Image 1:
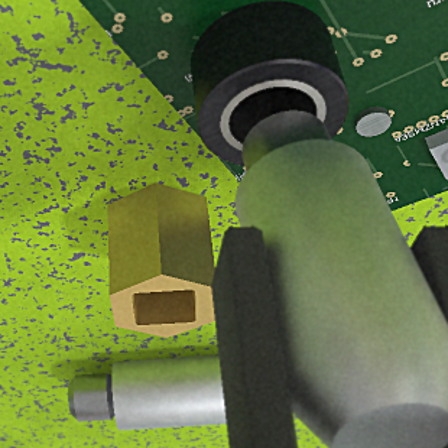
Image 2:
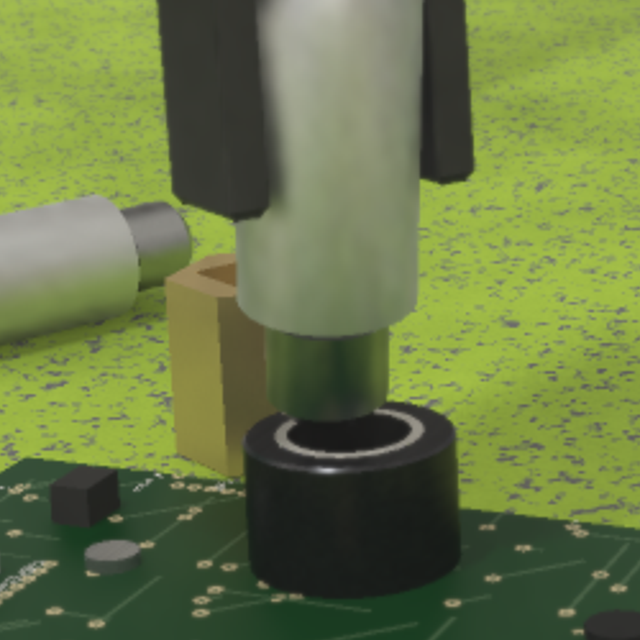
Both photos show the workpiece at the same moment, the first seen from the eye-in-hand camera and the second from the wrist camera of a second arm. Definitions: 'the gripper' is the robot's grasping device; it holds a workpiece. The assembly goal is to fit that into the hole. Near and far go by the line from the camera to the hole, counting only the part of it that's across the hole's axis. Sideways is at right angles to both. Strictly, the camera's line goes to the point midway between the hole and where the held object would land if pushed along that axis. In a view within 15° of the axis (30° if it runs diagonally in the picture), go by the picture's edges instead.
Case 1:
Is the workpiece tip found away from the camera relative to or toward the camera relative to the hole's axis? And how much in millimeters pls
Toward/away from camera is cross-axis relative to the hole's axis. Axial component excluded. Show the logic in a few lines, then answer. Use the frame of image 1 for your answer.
Image 1: leading end at [282, 139], hole at [272, 119]
Image 2: leading end at [327, 408], hole at [349, 432]
Let g be the gap along the axis, d the offset away from image 1's camera, and s the offset to the right in image 1
s ≈ 0.8 mm
In image 1 it looks 3.5 mm out along the axis: 0.72 g + 0.7 d = 3.5
In image 2 it looks -2.3 mm across the axis (right is positive): -0.73 d - 0.68 s = -2.3
Solving: g = 2.5 mm, d = 2.4 mm
=> Away, 2.4 mm
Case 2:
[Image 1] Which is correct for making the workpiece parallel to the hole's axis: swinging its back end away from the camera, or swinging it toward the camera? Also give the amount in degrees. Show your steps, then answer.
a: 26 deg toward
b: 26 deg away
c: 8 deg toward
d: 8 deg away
If it were straight, the workpiece would be seen about 47° from end-on
It's seen about 39° from end-on
Its back end leans 47 - 39 = 8° toward the camera, so its leading end points away from the camera
=> d
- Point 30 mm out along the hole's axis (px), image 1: [304, 270]
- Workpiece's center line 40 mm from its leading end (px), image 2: [327, 76]
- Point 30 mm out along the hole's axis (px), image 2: [336, 173]
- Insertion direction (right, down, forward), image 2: [0.04, 0.98, 0.21]
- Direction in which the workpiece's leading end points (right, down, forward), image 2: [-0.01, 0.93, 0.37]
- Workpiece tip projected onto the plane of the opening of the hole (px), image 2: [328, 430]
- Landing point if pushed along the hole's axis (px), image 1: [279, 127]
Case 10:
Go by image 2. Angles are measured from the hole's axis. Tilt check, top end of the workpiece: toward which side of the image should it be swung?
Left
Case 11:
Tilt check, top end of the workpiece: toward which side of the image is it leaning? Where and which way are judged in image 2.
Right
